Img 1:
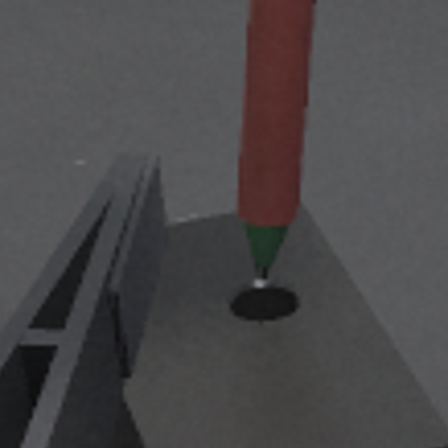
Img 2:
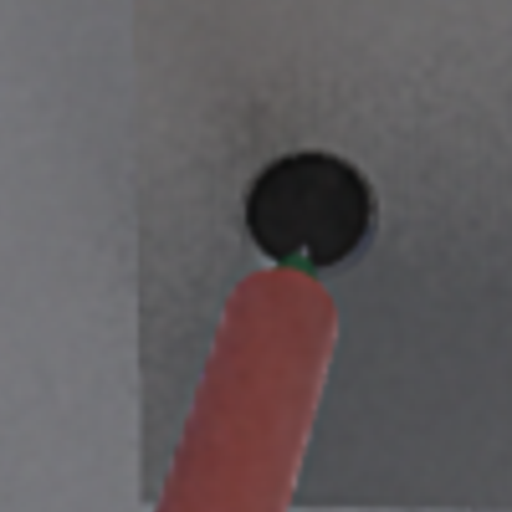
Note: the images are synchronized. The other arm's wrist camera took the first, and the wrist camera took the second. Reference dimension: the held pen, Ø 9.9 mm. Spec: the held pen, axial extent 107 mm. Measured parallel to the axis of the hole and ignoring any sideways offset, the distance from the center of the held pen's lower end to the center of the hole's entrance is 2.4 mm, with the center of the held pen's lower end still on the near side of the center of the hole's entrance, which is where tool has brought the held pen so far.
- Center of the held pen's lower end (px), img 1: (262, 280)
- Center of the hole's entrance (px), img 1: (264, 300)
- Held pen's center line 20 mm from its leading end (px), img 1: (270, 170)
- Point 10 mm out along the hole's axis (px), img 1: (260, 247)
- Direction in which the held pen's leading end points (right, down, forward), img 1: [-0.13, 0.87, 0.48]
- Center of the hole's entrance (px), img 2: (307, 217)
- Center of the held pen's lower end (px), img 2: (302, 253)
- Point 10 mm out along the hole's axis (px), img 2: (306, 270)
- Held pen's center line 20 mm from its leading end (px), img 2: (267, 364)
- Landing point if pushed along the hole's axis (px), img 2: (302, 240)
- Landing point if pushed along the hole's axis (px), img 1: (263, 292)
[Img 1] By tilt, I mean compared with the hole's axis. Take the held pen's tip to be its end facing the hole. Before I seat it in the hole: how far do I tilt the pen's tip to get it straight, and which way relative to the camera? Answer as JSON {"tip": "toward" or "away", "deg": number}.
{"tip": "away", "deg": 2}
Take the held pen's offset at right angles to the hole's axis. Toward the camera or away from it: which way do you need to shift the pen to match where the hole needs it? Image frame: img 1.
Toward
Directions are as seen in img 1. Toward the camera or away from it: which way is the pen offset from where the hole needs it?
Away
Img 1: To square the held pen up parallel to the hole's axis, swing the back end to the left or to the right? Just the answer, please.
Left
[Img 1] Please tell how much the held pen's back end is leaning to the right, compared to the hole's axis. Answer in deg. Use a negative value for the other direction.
+7
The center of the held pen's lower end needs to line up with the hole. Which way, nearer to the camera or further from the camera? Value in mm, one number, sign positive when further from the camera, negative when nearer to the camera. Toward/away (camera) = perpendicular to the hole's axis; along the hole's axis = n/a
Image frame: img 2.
-2.2
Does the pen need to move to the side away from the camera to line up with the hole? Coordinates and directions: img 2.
No
